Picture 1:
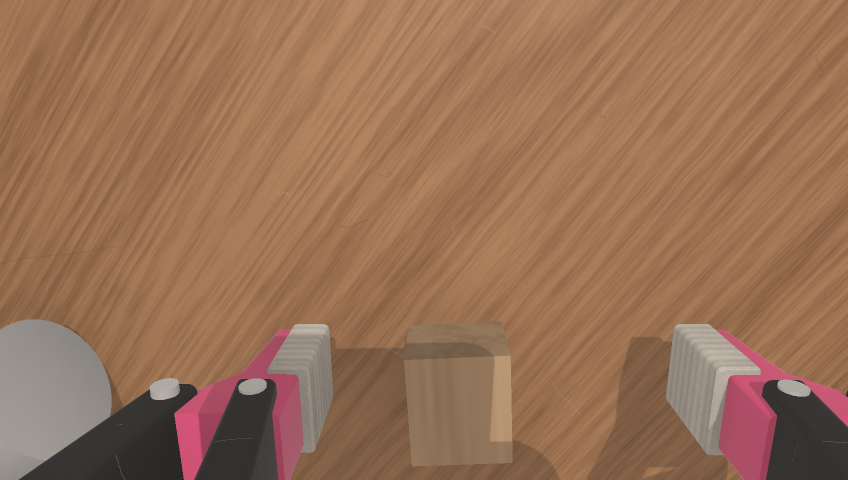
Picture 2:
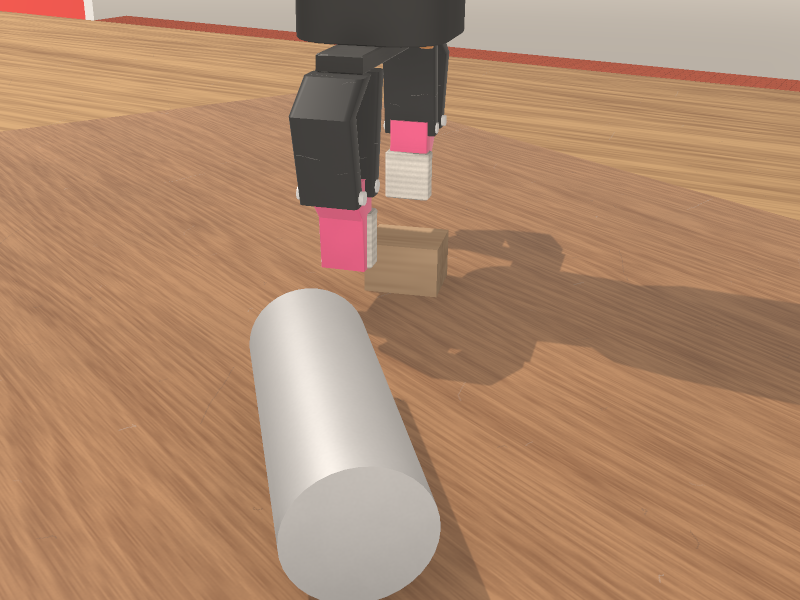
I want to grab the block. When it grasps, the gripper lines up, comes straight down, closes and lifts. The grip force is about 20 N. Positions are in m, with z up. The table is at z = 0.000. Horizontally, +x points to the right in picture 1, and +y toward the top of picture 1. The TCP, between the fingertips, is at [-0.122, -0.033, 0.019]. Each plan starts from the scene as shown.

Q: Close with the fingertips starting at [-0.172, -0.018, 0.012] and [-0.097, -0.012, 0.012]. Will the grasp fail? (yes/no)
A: yes

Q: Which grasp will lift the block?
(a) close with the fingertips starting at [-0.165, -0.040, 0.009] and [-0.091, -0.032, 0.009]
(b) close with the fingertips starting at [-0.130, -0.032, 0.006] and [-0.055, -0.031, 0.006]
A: (a)

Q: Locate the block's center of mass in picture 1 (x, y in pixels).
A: [458, 391]
